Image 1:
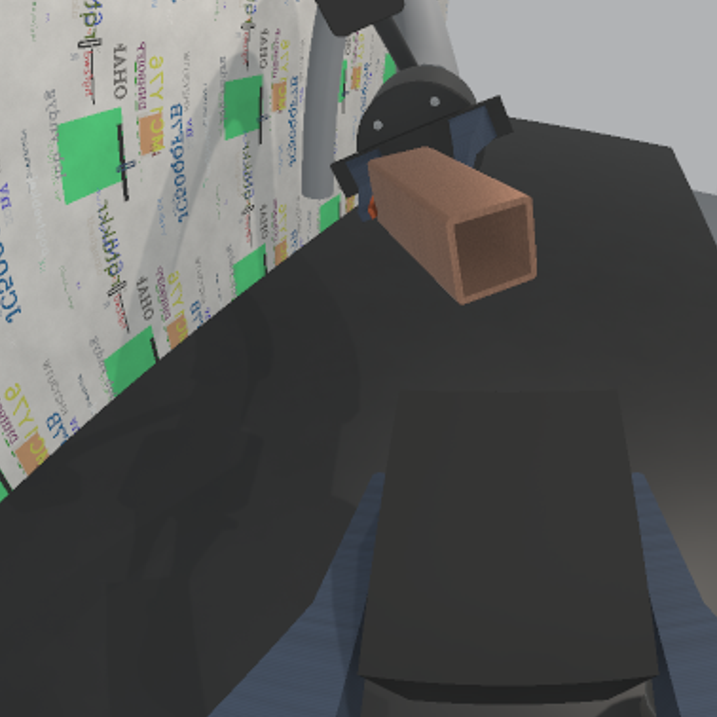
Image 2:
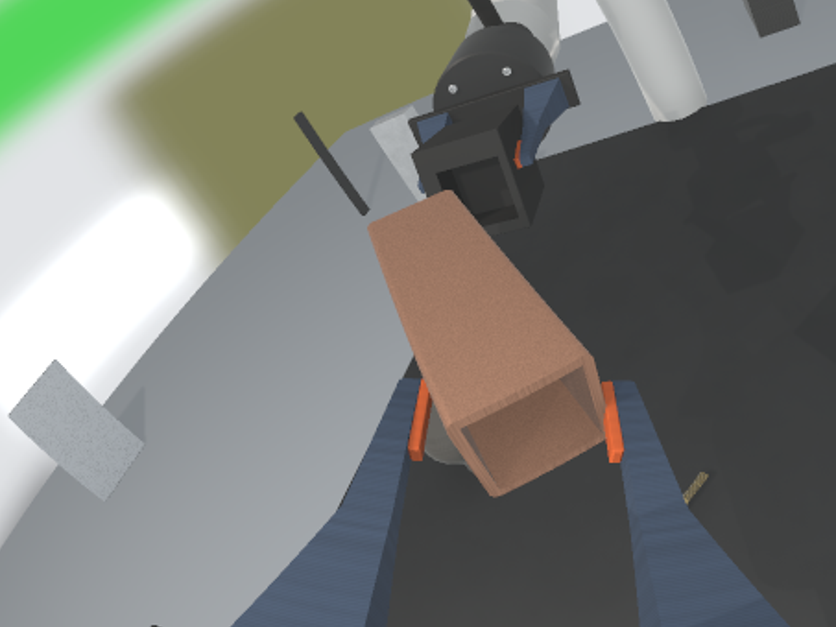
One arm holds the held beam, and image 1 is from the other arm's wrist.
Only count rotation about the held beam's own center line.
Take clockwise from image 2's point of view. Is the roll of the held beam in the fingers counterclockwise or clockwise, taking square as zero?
Counterclockwise
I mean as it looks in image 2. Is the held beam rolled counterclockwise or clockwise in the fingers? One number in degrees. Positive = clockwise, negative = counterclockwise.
-17
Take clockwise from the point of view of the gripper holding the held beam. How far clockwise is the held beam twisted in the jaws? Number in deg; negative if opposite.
-17
